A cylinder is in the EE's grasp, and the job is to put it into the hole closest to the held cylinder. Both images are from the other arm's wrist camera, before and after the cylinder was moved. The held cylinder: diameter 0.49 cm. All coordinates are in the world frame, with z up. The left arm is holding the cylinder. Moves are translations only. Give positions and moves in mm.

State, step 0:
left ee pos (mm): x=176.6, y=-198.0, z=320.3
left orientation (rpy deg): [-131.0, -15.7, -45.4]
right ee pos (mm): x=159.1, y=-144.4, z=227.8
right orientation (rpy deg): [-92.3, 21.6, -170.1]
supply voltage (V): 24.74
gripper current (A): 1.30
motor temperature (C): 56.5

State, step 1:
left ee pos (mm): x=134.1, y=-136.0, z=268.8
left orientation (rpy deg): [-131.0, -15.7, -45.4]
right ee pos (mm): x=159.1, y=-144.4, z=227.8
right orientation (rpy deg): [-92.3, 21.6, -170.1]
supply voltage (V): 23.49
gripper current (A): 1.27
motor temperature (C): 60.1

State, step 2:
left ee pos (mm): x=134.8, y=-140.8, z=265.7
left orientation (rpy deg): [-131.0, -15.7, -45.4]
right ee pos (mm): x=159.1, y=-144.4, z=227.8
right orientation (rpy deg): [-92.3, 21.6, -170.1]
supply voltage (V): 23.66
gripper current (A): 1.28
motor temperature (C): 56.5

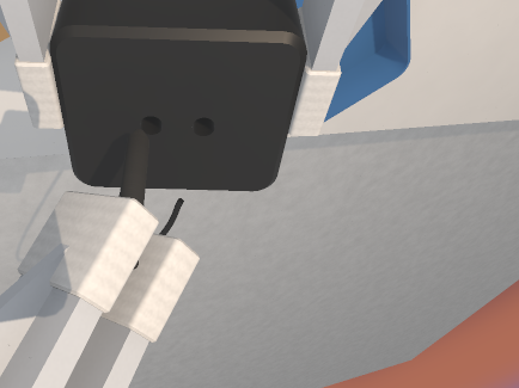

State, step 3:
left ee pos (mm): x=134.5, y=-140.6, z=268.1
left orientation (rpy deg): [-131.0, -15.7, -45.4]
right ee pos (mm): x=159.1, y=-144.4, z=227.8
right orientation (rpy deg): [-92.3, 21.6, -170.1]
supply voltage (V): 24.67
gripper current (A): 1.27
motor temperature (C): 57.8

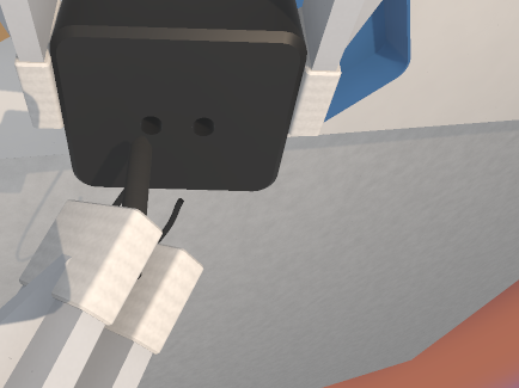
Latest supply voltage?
24.67 V

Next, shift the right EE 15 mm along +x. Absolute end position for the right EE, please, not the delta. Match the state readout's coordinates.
x=174.1, y=-144.4, z=227.8
